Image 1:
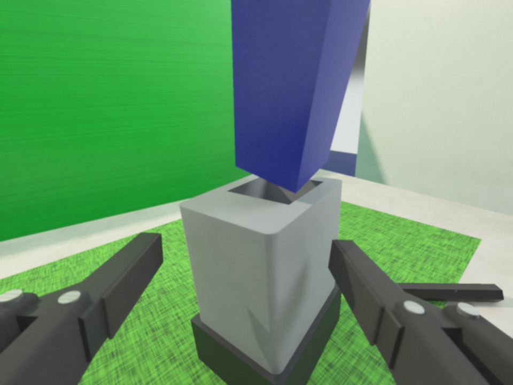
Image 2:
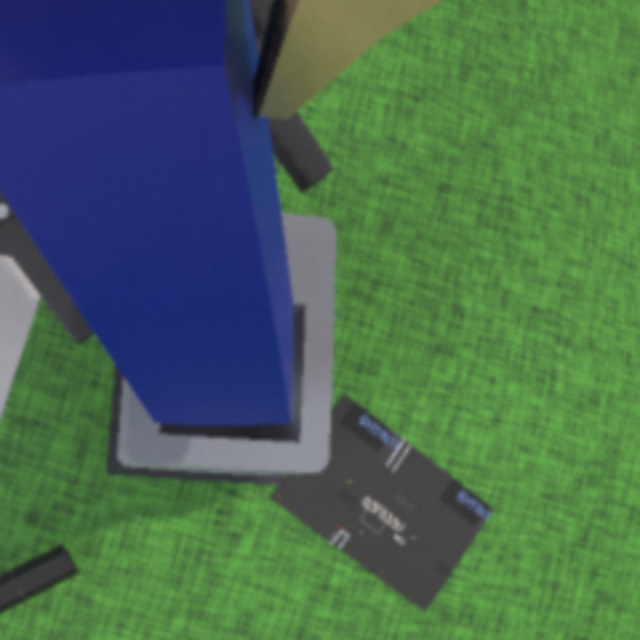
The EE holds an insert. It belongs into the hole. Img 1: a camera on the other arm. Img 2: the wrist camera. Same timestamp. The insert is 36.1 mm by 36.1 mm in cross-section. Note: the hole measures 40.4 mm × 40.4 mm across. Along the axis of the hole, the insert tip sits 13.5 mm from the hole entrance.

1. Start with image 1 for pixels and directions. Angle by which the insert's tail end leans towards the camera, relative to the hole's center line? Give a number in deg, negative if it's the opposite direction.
19
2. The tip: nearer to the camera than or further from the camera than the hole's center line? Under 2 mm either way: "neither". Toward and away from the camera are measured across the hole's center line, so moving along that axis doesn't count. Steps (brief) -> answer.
Tip at (282, 163), hole at (276, 186)
Gap along the axis ≈ 13.5 mm
Pushed straight in, it lands at (282, 187)
Its miss has a component of 1.5 px nearer to the camera
Scale that way ≈ 0.56 px/mm
Offset = 1.5 / 0.56 = 2.7 mm
Answer: Nearer
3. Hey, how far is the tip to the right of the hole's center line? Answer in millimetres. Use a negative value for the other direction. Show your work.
Tip at (282, 163), hole at (276, 186)
Gap along the axis ≈ 13.5 mm
Pushed straight in, it lands at (282, 187)
Its miss has a component of 6.7 px to the right
Scale that way ≈ 1.77 px/mm
Offset = 6.7 / 1.77 = 3.8 mm
Answer: 3.8
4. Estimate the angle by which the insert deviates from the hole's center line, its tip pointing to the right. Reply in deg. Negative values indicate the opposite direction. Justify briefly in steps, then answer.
Tip at (282, 163)
50 mm back along its center line: (295, 57)
If it were straight, that would be at (280, 57)
The difference has a component of 13.8 px to the right
At about 2.34 px/mm, that's 13.8 / 2.34 = 5.9 mm
Its tail end leans asin(5.9 / 50) = 7° that way, so its tip points to the left
Answer: -7
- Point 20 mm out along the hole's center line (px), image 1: (275, 151)
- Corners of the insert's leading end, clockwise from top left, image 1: (235, 166), (272, 141), (327, 161), (295, 193)
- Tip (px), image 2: (225, 360)
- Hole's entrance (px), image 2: (234, 368)
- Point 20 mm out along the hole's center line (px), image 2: (246, 358)
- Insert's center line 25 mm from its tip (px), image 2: (213, 323)
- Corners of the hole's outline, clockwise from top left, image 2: (168, 293), (305, 304), (300, 443), (158, 434)
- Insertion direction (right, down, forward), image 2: [-0.04, 0.22, 0.98]
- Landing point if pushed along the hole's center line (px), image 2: (218, 366)
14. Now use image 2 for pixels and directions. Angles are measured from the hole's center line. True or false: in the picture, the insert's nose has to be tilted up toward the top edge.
True
